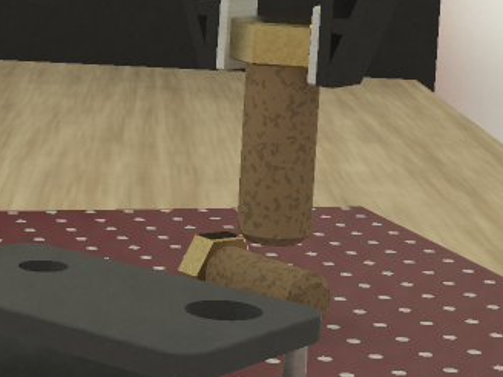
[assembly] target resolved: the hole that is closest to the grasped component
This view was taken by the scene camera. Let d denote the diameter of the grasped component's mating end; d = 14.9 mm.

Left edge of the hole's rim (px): (184,307)
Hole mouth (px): (223,310)
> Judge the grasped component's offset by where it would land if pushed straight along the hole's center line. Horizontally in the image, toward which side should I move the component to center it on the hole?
The left.
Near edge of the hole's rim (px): (222,320)
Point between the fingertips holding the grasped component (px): (279,75)
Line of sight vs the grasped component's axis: 77.8°
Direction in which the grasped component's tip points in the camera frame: [-0.05, 0.99, 0.12]
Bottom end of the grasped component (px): (273,240)
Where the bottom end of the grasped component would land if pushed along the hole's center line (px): (268,326)
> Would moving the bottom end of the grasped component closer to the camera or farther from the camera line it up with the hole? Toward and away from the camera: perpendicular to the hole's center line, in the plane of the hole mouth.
Farther
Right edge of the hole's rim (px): (262,312)
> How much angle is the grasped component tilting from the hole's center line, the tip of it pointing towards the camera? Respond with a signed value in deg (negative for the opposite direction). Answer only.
0.0
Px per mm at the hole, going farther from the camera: 1.2
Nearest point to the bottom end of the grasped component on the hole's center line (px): (228,226)
